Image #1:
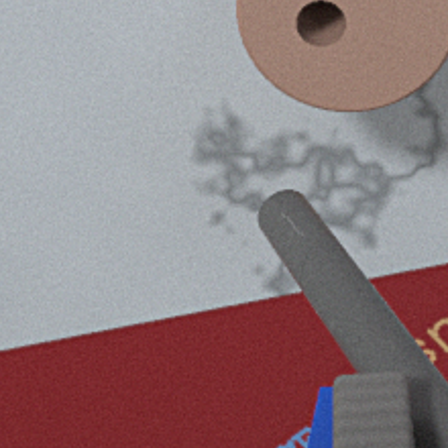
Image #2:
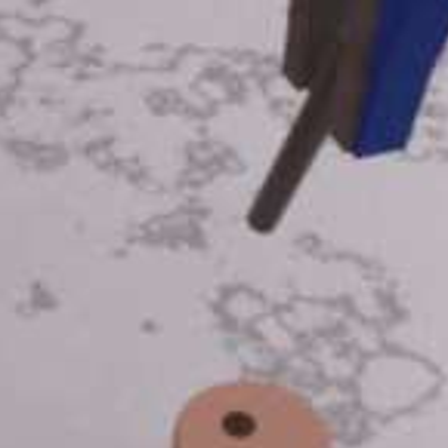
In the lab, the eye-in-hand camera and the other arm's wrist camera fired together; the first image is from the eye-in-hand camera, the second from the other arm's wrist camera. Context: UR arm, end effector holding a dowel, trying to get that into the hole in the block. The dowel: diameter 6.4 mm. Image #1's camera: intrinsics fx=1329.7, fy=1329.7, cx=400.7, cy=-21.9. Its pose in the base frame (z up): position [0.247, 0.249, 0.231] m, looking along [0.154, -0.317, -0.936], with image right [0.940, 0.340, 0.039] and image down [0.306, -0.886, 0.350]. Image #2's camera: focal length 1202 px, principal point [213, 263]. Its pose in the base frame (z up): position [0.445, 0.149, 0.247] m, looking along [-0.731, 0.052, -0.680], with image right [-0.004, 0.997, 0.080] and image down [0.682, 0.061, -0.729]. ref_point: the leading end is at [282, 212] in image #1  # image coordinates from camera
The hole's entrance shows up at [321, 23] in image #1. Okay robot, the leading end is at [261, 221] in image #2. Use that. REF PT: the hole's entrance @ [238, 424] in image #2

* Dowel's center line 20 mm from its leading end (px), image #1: [344, 299]
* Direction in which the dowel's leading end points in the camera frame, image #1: [-0.41, -0.31, 0.86]
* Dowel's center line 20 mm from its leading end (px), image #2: [288, 170]
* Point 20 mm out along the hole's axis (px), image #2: [247, 365]
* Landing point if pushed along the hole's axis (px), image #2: [233, 412]
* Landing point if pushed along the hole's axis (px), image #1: [298, 22]

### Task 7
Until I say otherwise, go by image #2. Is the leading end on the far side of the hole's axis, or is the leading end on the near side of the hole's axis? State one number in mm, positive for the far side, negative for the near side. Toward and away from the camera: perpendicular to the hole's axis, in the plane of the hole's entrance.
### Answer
3

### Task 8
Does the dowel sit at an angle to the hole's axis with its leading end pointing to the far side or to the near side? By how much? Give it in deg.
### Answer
Far side, 19°

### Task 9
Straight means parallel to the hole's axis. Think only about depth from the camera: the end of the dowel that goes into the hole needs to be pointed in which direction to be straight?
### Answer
Toward the camera
